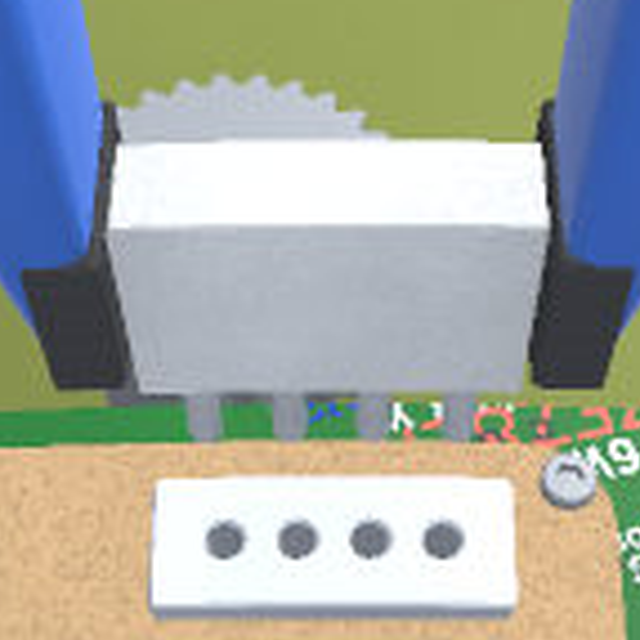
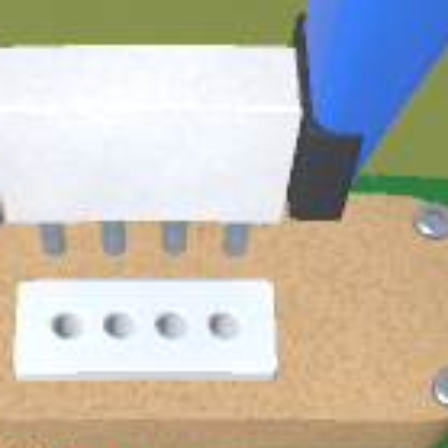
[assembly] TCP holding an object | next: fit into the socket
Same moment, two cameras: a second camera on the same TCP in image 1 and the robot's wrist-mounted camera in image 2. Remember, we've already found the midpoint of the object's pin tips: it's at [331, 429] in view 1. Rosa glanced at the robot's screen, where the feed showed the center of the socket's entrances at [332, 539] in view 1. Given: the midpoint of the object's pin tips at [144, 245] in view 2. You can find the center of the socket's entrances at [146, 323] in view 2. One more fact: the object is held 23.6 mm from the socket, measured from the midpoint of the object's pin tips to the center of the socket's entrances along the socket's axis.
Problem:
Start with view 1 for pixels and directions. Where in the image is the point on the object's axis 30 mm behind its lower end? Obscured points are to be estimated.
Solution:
[328, 236]
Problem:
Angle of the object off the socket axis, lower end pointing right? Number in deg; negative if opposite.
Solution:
0.1
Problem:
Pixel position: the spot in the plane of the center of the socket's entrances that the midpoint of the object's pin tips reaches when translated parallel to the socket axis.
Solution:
[333, 538]
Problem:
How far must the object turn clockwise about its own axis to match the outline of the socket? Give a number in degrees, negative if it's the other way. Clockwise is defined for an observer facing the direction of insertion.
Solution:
0.0
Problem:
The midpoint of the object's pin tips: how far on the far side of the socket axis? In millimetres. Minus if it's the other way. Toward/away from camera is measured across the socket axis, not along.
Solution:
0
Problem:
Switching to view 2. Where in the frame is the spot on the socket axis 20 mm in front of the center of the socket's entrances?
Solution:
[145, 258]
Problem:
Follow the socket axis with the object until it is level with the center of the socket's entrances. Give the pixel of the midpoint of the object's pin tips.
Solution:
[145, 323]
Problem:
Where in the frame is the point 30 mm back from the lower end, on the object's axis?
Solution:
[142, 112]
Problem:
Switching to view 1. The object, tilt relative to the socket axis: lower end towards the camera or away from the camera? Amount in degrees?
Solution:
towards, 0.5°
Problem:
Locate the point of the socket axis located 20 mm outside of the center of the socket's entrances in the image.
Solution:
[330, 448]
